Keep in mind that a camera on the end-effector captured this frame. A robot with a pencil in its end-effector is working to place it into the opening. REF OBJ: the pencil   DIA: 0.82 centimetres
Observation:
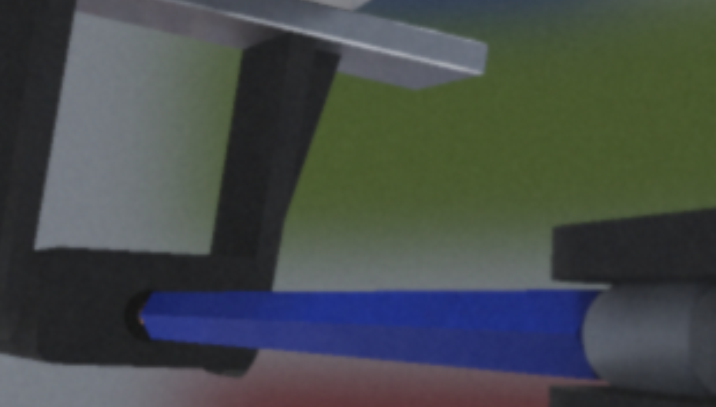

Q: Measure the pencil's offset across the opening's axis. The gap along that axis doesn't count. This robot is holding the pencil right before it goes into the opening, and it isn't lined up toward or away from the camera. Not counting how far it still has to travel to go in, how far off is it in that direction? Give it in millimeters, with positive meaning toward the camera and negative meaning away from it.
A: +2.6 mm
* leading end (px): (139, 314)
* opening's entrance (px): (149, 316)
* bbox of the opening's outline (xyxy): [124, 289, 174, 342]
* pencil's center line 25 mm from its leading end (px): (193, 317)
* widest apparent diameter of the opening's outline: 53 px
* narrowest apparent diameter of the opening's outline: 50 px
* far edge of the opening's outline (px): (174, 317)
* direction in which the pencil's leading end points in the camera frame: [-0.25, 0.05, 0.97]
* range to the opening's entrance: 22.0 cm
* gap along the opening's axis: 2.3 mm
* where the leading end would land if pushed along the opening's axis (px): (134, 314)
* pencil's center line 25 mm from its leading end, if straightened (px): (193, 317)
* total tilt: 0°
